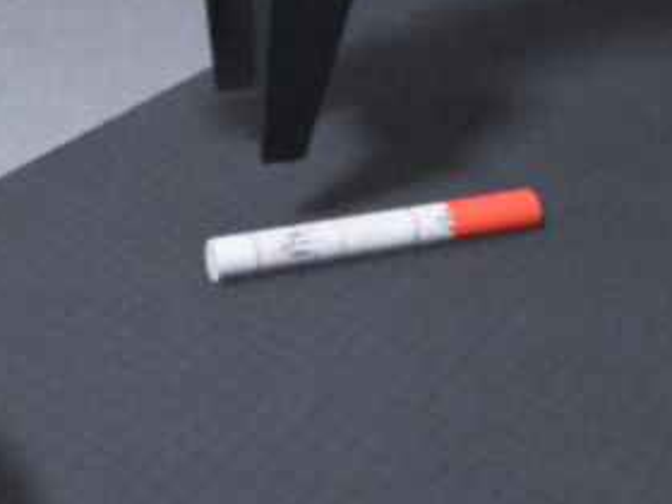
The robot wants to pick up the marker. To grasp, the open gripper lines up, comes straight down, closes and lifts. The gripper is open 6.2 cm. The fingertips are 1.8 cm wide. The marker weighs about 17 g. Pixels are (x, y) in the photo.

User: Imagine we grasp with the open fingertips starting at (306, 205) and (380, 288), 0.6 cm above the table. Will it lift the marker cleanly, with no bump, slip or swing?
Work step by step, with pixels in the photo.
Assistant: Way in: clear.
The fingers overlap it by 1.0 cm from their tips.
Width at the pads: 1.6 cm
Once gripped, the pads press on it head-on.
Weight: about 17 g
Center of mass: (378, 233), 1.6 cm horizontally from the middle of where it's gripped
The pads can hold that.
Answer: Yes.
